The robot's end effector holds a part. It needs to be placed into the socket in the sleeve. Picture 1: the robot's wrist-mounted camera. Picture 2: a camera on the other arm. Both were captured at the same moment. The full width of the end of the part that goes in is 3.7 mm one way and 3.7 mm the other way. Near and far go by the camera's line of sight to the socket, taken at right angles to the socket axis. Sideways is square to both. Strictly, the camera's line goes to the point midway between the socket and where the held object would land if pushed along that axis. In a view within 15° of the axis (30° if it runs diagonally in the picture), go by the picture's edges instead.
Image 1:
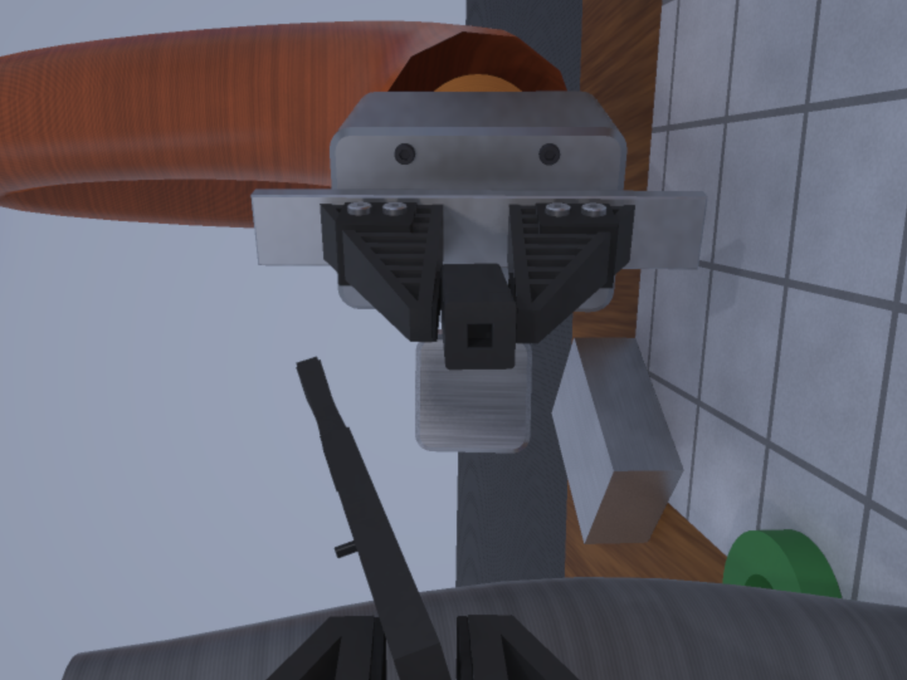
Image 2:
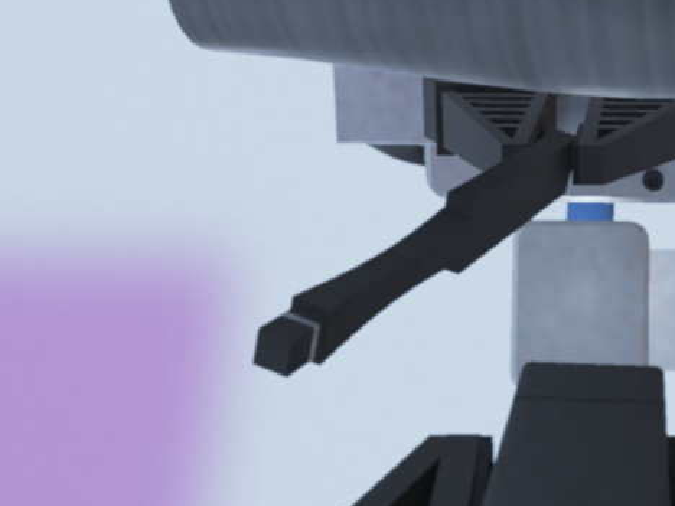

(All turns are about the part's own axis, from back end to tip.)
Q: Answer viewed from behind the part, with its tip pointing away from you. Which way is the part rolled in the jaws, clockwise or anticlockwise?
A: Anticlockwise
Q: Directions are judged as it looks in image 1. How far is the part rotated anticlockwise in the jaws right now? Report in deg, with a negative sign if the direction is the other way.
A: 14
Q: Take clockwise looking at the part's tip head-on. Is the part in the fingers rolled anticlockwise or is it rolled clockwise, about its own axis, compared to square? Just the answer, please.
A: Clockwise
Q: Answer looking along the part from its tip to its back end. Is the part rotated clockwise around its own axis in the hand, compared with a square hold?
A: Yes
